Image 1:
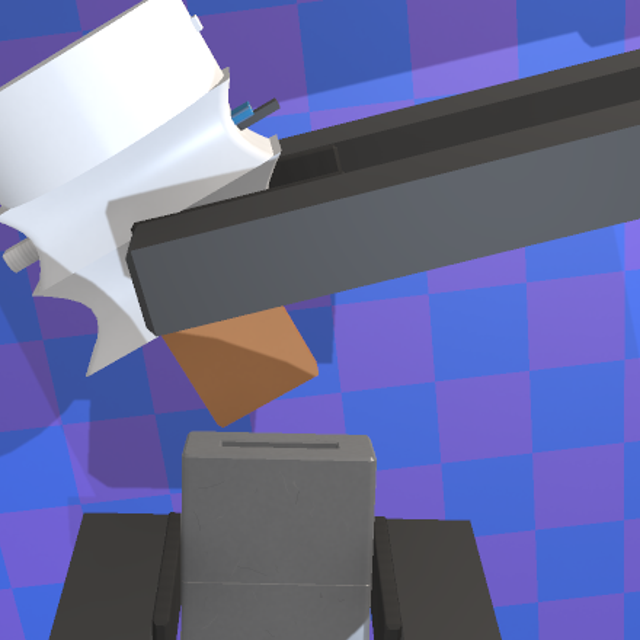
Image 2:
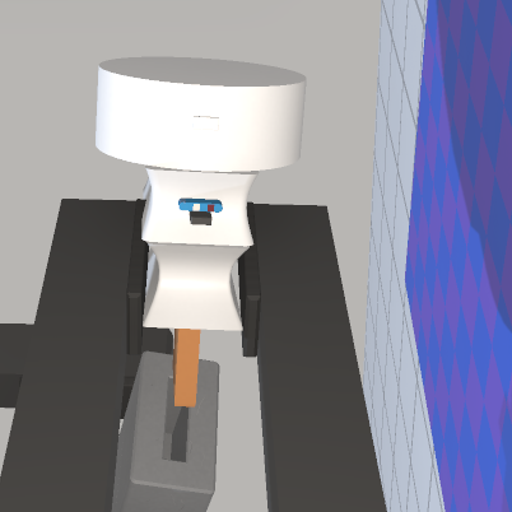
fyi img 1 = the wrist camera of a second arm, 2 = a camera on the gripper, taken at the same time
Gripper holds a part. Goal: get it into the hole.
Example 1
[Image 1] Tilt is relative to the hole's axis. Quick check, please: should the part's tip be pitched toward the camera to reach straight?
Yes
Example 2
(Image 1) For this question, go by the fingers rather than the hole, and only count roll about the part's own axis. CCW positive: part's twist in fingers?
+2°
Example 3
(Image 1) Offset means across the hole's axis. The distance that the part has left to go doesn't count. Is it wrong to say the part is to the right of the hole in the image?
Yes
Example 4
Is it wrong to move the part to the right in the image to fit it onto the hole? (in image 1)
No
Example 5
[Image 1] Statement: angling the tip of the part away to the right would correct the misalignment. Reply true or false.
false
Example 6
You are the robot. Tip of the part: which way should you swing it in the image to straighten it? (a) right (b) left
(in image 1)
b
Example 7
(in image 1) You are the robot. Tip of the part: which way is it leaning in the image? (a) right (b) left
a
